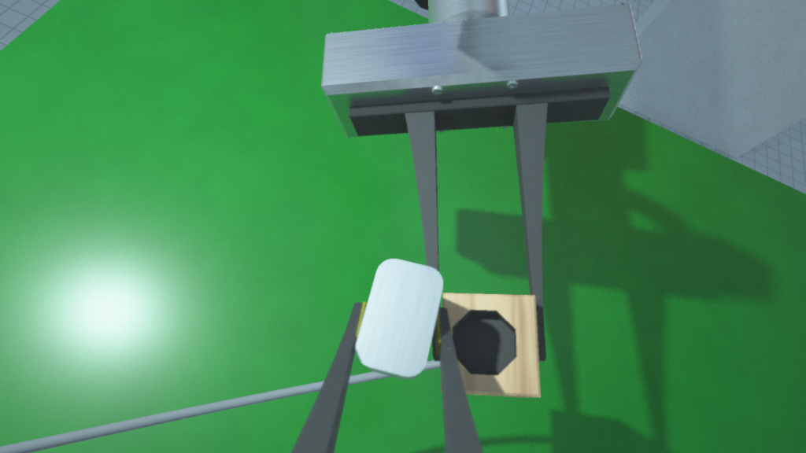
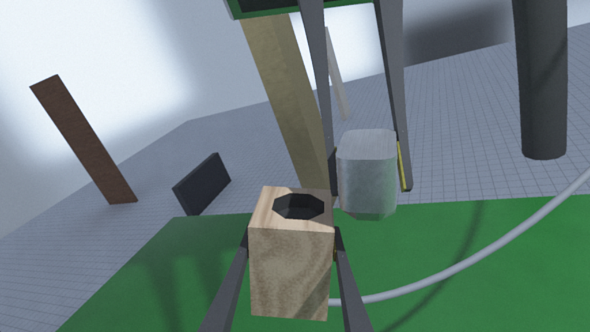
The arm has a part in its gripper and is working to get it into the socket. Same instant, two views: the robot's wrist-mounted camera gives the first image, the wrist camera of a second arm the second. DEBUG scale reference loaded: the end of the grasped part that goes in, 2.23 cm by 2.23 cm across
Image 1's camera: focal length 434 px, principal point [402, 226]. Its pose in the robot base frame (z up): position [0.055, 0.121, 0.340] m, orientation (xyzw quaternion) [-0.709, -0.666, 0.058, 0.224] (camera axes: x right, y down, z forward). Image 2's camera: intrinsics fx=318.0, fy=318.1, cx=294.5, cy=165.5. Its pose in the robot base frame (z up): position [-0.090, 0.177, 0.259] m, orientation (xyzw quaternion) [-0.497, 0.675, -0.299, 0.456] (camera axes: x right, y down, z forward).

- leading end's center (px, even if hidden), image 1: [400, 329]
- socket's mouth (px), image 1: [483, 341]
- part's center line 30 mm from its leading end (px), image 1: [400, 314]
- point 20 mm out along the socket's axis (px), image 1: [486, 334]
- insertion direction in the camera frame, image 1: [0.13, 0.37, 0.92]
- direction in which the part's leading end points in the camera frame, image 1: [0.00, 0.37, 0.93]
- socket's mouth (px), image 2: [298, 205]
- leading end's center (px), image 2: [368, 207]
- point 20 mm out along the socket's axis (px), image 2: [299, 165]
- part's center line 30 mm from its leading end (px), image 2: [367, 143]
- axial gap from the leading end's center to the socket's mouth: 2.9 mm
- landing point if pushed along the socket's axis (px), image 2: [368, 213]
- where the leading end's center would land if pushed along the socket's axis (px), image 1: [401, 330]

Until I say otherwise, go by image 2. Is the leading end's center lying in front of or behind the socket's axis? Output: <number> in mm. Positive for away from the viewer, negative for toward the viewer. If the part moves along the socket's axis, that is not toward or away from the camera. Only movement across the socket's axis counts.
-0.5

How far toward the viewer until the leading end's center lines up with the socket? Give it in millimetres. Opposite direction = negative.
-0.5

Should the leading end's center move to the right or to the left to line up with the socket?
left

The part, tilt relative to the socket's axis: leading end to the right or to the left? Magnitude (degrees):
right, 8°

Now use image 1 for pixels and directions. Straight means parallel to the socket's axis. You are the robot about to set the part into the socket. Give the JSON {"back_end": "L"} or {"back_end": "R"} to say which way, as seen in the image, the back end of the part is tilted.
{"back_end": "R"}

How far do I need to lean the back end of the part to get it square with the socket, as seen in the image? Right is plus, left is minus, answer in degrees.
-8°
